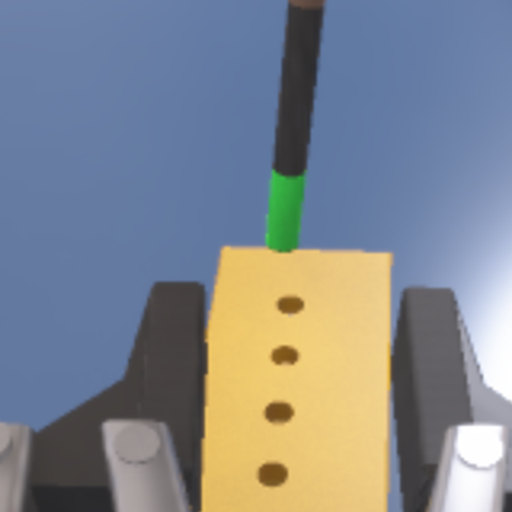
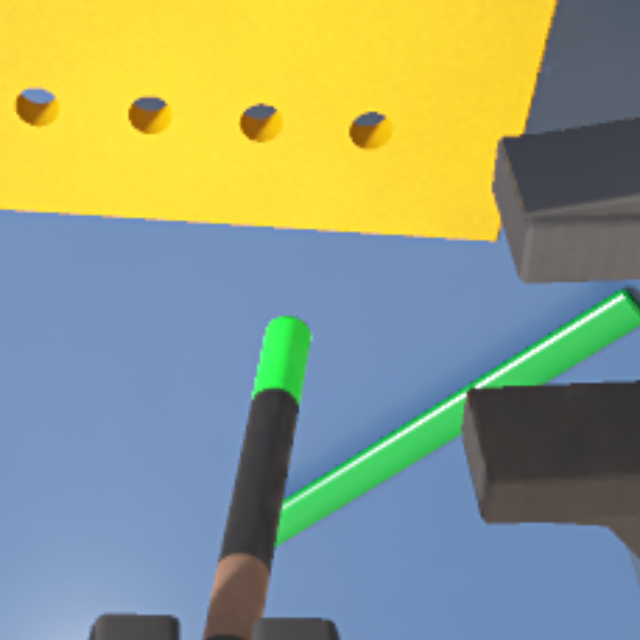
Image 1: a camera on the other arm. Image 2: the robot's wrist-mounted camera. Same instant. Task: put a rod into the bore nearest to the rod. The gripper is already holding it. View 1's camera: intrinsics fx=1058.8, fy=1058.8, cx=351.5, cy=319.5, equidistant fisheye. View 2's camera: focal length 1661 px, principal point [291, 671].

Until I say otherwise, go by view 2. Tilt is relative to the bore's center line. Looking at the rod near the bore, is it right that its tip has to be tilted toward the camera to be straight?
Yes
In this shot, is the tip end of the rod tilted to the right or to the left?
It's tilted to the right.
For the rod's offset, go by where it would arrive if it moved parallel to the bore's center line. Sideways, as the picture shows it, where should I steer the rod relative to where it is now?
Further left
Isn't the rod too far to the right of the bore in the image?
Yes
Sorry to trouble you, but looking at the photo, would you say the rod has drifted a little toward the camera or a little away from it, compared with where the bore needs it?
toward
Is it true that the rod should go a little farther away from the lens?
Yes
